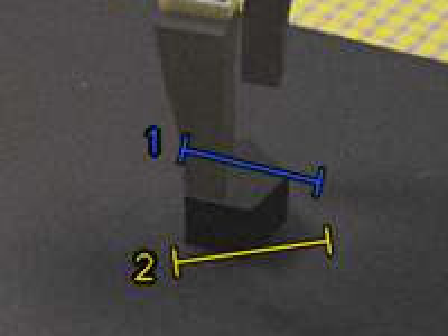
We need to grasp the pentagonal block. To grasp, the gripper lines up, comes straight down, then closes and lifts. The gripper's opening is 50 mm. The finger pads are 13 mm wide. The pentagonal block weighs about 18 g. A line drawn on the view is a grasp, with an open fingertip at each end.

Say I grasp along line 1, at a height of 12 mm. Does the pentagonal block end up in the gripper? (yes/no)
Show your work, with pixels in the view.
Open fingertips: (183, 149) and (319, 182)
Way in: clear.
The fingers overlap it by 11 mm from their tips.
They meet a corner or a slope.
That's too steep for friction to hold.
Answer: no
